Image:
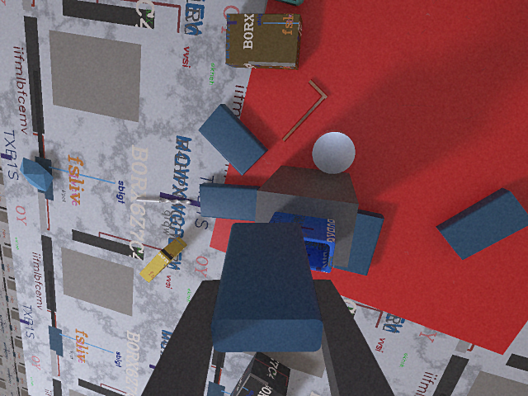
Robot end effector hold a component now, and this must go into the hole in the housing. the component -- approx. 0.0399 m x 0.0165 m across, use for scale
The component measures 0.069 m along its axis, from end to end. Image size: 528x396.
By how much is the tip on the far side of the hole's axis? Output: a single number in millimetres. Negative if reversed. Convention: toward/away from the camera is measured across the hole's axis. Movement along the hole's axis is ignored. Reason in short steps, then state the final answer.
Tip at (266, 235), hole at (296, 252)
Gap along the axis ≈ 15.5 mm
Pushed straight in, it lands at (271, 225)
Its miss has a component of 15.7 px nearer to the camera
Scale that way ≈ 1.43 px/mm
Offset = 15.7 / 1.43 = 11.0 mm
Final answer: -11.0
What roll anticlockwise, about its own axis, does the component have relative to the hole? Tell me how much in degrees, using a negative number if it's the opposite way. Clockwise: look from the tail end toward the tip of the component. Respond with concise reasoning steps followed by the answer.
Across its tip, its midline runs from (231, 235) to (300, 234)
Matched to the hole, that would run from (231, 233) to (300, 236)
So it's rolled about 4° anticlockwise
Final answer: 4
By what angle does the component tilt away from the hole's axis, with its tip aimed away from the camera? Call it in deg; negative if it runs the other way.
-4
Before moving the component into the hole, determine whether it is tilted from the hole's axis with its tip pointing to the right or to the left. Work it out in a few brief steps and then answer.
Tip at (266, 235)
50 mm back along its center line: (266, 297)
If it were straight, that would be at (241, 281)
The difference has a component of 29.0 px to the right
At about 2.38 px/mm, that's 29.0 / 2.38 = 12.2 mm
Its tail end leans asin(12.2 / 50) = 14° that way, so its tip points to the left
Final answer: Left
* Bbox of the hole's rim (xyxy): [264, 234, 330, 269]
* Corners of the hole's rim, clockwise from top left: (266, 234), (330, 245), (327, 269), (264, 258)
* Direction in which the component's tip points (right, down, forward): [0.00, -0.41, 0.91]
